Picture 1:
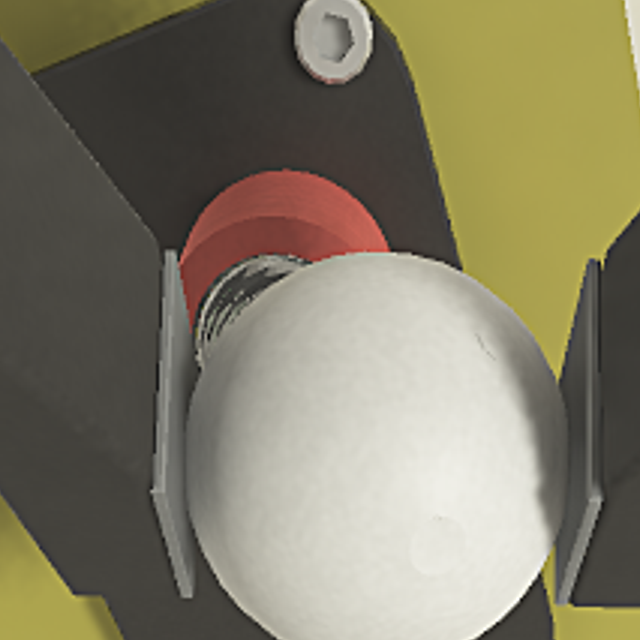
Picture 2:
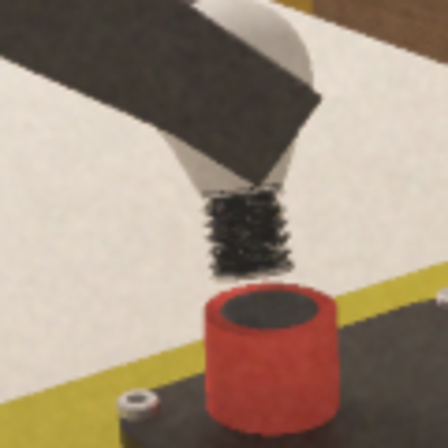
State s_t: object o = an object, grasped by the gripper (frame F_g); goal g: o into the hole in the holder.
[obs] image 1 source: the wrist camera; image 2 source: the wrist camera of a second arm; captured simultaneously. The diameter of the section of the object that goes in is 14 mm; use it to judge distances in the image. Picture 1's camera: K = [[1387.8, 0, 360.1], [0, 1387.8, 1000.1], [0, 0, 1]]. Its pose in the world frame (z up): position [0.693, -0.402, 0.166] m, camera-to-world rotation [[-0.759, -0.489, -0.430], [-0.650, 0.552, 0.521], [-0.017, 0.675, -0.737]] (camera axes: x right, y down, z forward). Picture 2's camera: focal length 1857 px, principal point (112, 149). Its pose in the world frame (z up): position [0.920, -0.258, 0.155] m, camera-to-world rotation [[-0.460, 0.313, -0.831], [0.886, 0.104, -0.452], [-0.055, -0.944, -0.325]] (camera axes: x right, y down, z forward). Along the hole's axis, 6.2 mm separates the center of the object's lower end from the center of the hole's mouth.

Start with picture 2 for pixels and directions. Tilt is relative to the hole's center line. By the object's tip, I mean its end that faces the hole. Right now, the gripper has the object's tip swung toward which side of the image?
Right

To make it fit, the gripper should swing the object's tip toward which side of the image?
Left

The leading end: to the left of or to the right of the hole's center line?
left

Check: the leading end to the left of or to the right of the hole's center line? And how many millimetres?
3 mm left

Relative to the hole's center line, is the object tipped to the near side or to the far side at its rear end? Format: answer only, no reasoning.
far side

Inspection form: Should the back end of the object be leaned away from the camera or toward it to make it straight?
The back end should be leaned 16.4° toward the camera.

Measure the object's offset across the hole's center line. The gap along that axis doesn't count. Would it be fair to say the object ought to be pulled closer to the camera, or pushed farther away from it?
pushed

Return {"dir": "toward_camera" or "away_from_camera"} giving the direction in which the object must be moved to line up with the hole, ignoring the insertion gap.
{"dir": "away_from_camera"}
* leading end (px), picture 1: (273, 340)
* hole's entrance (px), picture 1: (278, 348)
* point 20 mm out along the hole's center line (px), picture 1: (262, 431)
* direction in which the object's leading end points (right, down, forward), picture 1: [-0.28, -0.64, 0.72]
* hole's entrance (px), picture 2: (270, 309)
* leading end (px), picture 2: (252, 274)
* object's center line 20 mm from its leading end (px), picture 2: (236, 147)
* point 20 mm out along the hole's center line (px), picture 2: (266, 189)
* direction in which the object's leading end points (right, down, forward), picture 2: [0.13, 0.99, 0.04]
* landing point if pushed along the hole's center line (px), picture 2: (254, 311)
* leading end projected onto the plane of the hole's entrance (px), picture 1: (278, 317)
